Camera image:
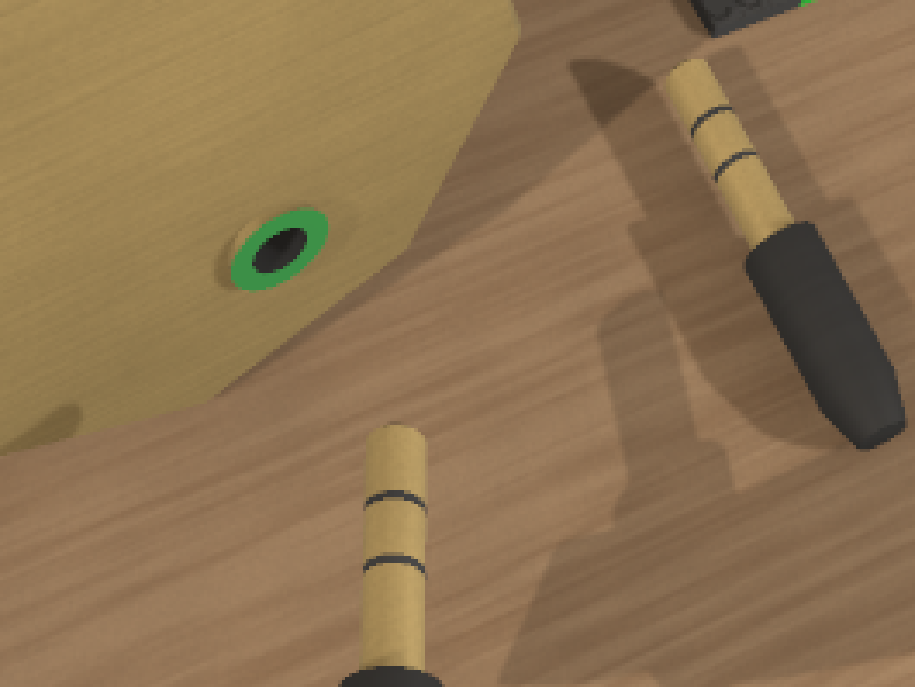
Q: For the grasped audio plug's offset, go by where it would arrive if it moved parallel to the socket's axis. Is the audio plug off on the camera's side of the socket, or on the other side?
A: the camera's side
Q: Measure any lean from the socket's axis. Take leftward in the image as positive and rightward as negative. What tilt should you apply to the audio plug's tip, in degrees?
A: 27°
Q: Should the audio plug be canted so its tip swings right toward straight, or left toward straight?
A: Left
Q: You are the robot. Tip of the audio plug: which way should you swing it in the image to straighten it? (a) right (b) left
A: b
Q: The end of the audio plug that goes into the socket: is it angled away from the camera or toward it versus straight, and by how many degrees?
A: Away from the camera, 20°
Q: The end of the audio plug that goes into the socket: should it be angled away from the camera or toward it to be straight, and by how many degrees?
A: Toward the camera, 20°
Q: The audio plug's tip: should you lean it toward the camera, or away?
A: toward
